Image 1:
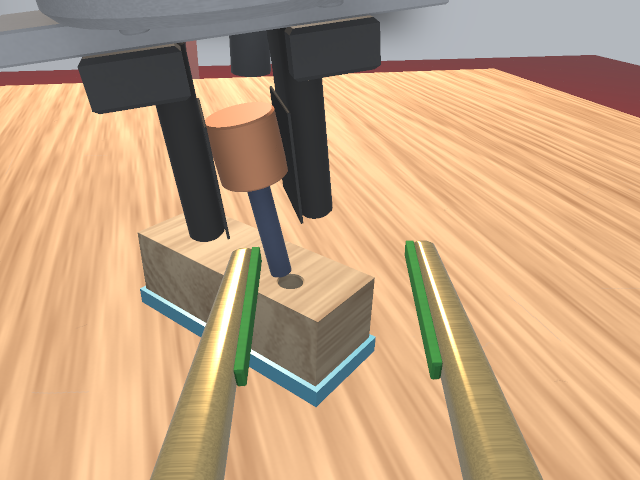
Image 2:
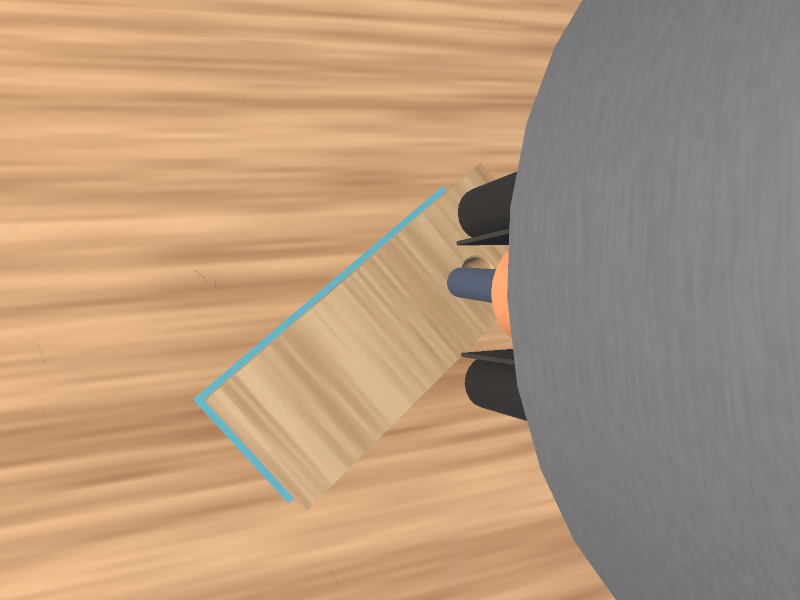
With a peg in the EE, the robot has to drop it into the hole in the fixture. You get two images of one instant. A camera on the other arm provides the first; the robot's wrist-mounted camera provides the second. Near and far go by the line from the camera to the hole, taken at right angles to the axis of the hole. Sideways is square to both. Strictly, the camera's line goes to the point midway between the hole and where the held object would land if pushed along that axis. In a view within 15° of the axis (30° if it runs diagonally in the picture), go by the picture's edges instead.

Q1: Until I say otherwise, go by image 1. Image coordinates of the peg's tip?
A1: (281, 271)
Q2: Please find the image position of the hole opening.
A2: (290, 281)
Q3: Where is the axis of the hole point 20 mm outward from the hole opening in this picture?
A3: (290, 215)
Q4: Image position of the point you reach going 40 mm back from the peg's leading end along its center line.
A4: (244, 137)
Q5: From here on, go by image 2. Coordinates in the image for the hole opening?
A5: (478, 273)
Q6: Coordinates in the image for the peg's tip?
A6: (460, 282)
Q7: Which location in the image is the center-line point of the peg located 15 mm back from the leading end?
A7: (496, 286)
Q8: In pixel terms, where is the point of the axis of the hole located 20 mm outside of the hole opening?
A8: (528, 252)
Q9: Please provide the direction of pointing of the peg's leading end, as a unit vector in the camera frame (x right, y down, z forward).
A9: [-0.32, -0.08, 0.95]
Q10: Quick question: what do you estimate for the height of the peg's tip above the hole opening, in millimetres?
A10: 0.8 mm
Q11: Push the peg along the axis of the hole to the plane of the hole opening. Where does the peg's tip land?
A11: (459, 283)
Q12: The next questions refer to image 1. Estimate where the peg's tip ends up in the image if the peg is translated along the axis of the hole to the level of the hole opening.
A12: (281, 273)
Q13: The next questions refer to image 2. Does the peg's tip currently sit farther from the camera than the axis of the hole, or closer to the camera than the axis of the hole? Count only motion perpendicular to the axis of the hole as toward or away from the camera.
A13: closer
